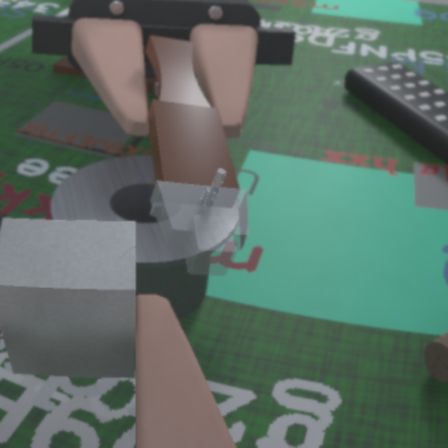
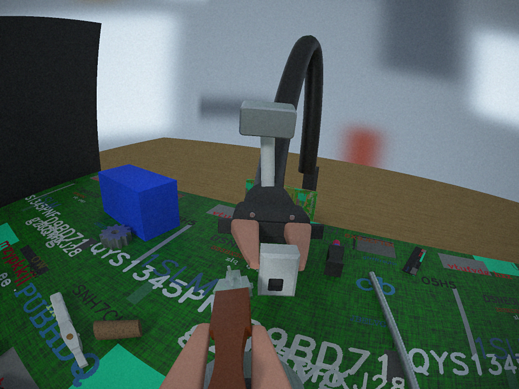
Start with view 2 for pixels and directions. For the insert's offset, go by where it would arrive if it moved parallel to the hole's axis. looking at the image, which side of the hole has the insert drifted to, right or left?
left

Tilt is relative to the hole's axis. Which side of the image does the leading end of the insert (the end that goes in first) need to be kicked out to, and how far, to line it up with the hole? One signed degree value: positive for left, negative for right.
-3°

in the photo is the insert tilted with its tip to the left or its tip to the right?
left

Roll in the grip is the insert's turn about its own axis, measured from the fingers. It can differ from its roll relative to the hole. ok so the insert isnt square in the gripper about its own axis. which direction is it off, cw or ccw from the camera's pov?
ccw

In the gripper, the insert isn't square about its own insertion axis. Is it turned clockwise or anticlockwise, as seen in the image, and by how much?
anticlockwise, 9°

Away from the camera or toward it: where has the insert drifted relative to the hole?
Toward it

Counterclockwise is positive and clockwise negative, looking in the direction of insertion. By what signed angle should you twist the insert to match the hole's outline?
-12°
